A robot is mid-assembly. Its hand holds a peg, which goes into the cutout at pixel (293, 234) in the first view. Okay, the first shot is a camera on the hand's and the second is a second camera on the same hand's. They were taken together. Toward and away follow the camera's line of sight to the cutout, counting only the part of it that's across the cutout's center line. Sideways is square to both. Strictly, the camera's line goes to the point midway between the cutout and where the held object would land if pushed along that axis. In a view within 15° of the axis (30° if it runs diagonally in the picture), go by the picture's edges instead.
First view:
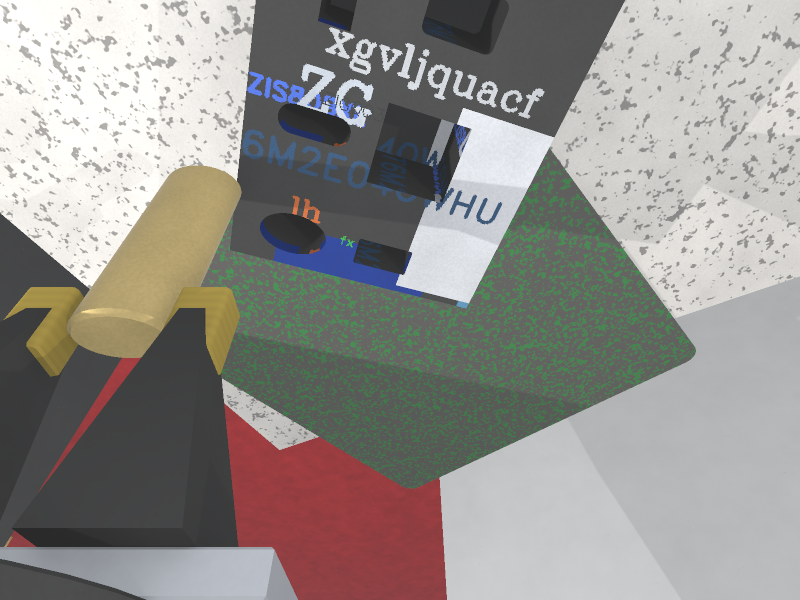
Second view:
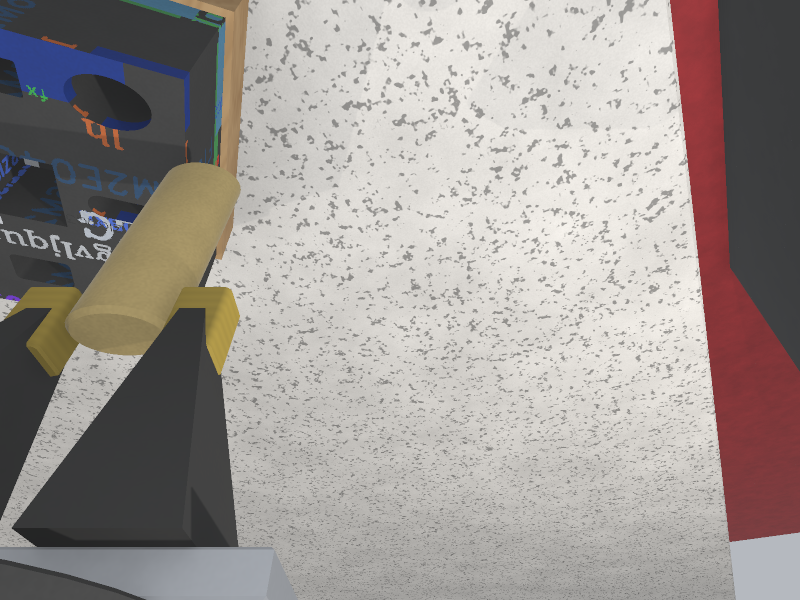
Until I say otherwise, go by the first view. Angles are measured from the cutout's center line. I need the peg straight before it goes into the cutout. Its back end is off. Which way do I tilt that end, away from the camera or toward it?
Toward the camera.
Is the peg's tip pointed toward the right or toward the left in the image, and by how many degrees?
Toward the left, 3°
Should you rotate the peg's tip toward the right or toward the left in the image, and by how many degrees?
Toward the right, 3°
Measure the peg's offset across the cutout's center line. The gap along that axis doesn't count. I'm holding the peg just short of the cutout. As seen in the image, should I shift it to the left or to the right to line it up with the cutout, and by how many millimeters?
To the right, 29.8 mm
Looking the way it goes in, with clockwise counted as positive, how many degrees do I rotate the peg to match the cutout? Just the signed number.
+17
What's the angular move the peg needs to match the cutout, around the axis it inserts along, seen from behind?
17 degrees clockwise
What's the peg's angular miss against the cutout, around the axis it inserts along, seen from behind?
17 degrees counterclockwise
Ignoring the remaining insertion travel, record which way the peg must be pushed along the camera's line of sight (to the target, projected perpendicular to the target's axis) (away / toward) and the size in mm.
Away, 5.9 mm
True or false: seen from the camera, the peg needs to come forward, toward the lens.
False
